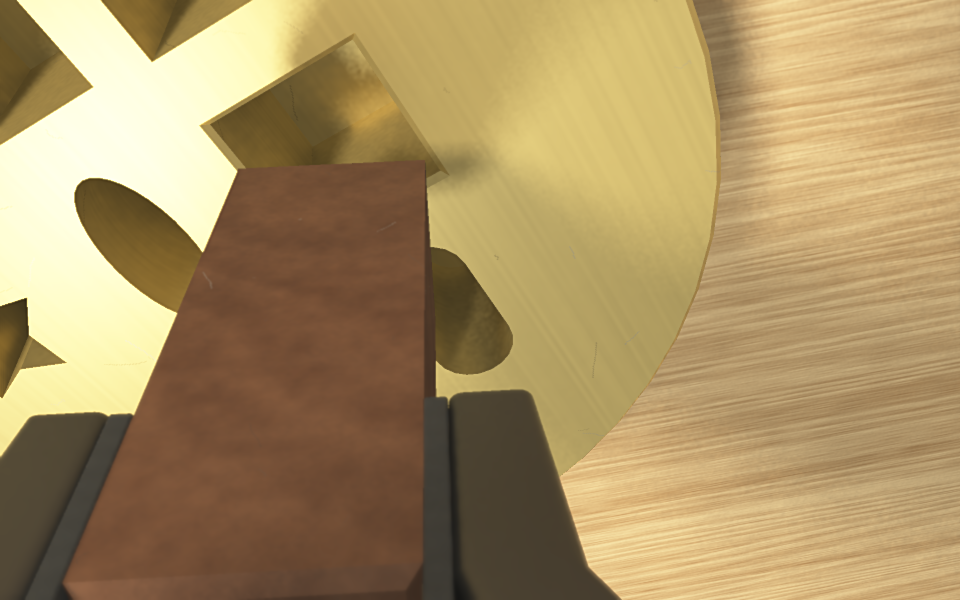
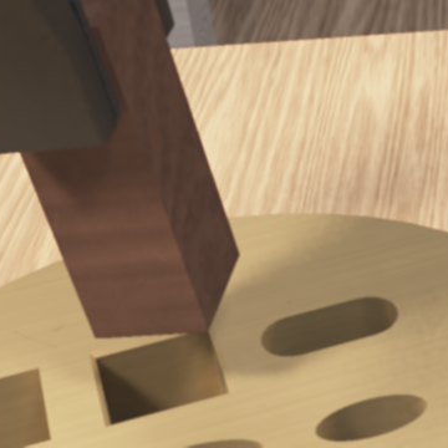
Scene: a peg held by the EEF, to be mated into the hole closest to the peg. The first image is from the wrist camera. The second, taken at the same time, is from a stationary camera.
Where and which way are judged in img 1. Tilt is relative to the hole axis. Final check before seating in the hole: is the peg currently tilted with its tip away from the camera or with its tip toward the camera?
It is tilted with its tip 5.1° away from the camera.

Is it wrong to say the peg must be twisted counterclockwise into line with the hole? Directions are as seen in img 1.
No

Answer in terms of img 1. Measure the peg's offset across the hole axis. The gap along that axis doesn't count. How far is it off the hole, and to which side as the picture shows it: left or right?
2.0 mm to the right

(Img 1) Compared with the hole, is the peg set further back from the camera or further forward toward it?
Further back

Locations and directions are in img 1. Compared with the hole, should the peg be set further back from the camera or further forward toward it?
Further forward

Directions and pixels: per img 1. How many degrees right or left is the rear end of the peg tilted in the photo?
4.4° left.

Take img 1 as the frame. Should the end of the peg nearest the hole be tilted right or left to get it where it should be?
left

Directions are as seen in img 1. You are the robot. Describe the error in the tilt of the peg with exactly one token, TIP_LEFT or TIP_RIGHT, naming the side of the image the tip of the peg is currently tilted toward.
TIP_RIGHT
